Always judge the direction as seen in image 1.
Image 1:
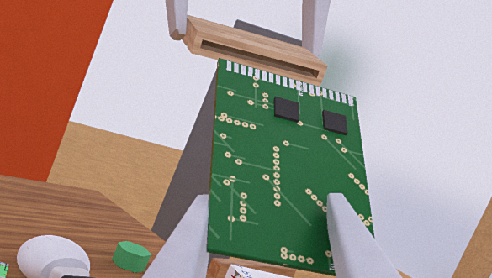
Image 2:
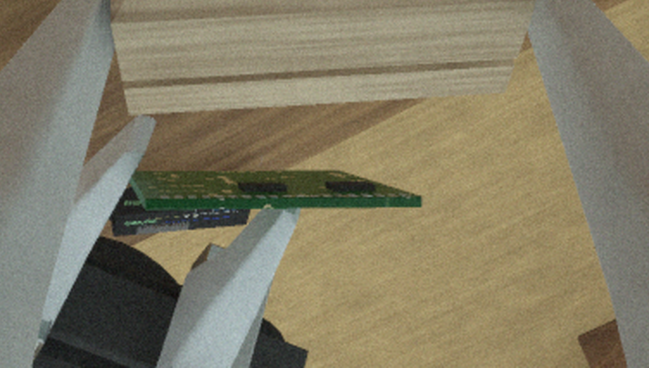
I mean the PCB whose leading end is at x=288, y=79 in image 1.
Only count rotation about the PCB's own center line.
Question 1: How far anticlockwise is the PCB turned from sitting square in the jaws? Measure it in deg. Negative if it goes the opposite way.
-22

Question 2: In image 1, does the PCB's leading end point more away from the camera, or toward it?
Away

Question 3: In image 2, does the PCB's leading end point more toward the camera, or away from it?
Toward
